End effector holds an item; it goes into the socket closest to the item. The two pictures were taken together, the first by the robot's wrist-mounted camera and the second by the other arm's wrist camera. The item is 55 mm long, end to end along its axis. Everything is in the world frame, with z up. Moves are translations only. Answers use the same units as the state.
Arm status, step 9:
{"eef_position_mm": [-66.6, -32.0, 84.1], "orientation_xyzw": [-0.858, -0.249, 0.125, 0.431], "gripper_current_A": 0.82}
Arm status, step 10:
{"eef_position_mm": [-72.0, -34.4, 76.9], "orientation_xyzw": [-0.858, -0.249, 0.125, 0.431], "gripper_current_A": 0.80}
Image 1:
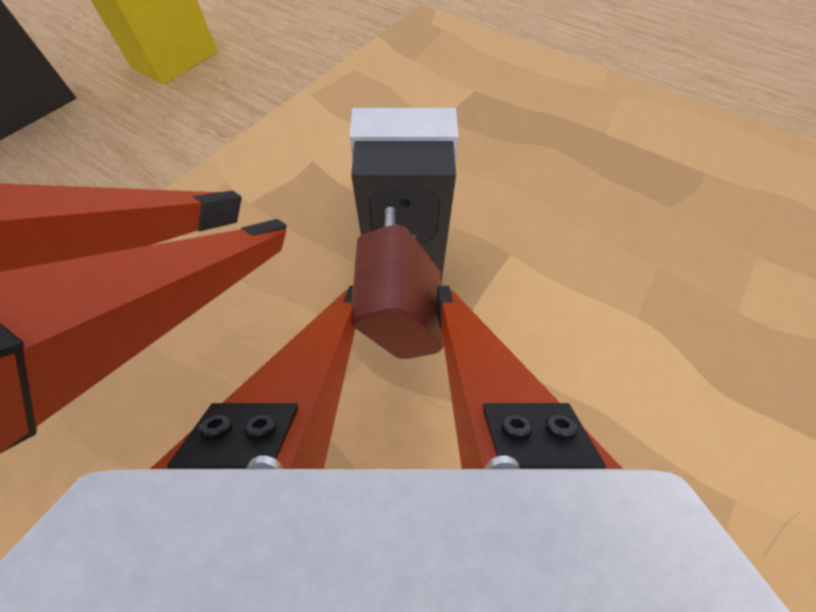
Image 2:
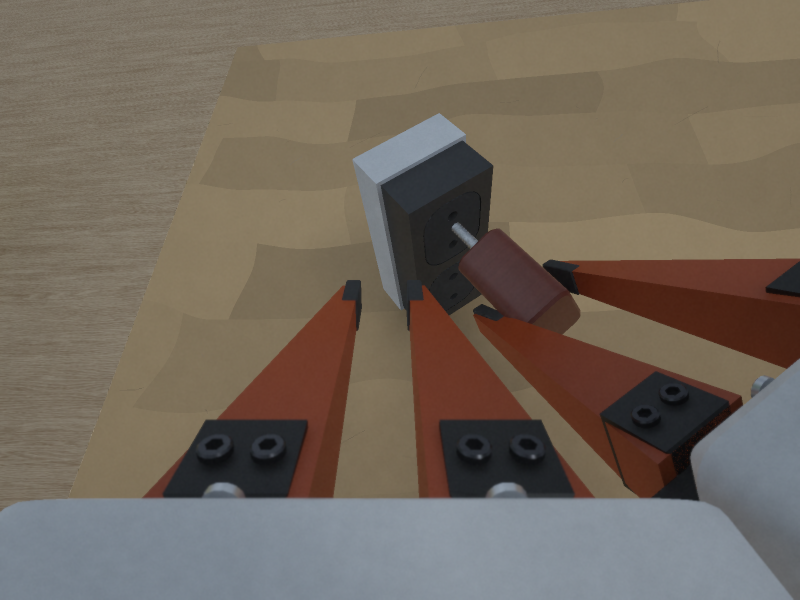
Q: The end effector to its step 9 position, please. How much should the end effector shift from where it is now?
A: [5.4, 2.4, 7.2]
